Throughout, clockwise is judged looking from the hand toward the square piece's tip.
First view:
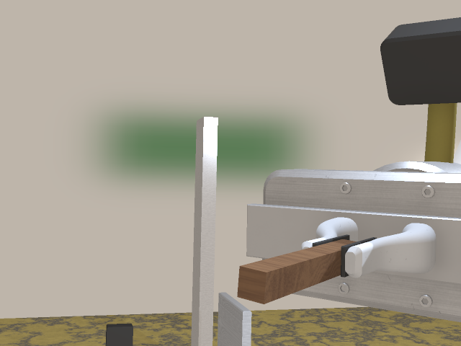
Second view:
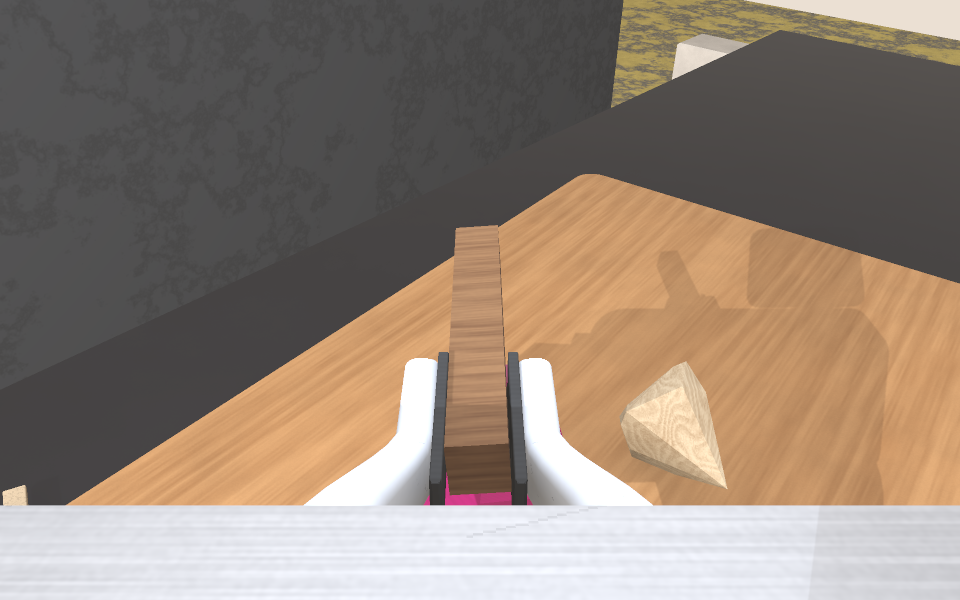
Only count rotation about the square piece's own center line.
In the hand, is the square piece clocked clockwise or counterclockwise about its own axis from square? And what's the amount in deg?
4.3° counterclockwise
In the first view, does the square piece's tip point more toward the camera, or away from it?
Toward
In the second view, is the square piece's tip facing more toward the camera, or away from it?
Away
